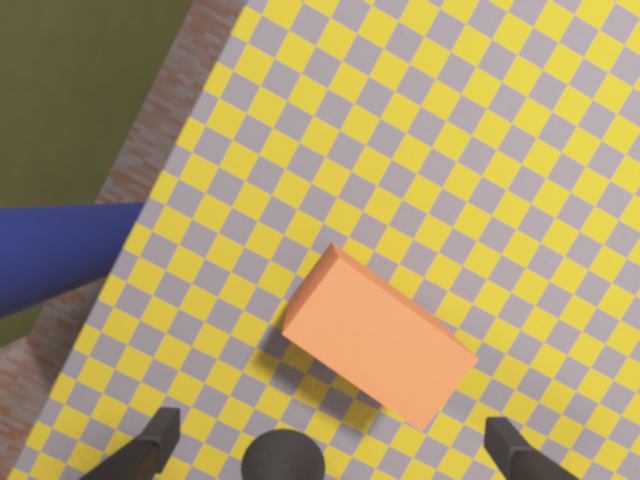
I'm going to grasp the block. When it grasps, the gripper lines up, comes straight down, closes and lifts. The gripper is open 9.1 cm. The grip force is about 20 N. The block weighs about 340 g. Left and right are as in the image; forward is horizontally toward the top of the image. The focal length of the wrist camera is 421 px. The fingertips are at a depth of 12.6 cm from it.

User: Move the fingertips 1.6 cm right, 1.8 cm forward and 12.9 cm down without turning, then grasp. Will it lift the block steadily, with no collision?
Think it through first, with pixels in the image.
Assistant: Open fingertips: (273, 278) and (424, 284)
Their height above the table: 5.0 cm
Way in: clear.
The fingers overlap it by 2.6 cm from their tips.
They meet a corner or a slope.
That's too steep for friction to hold.
Answer: No

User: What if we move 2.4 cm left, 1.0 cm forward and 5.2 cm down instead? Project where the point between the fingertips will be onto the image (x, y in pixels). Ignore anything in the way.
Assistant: (269, 338)

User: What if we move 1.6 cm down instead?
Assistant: (331, 401)

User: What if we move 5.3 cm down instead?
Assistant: (326, 359)

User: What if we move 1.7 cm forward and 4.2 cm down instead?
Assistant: (328, 328)

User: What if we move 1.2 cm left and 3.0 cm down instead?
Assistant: (297, 383)

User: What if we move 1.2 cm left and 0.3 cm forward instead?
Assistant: (293, 418)

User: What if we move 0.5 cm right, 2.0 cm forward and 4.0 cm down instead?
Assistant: (341, 321)

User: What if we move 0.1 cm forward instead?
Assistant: (333, 423)
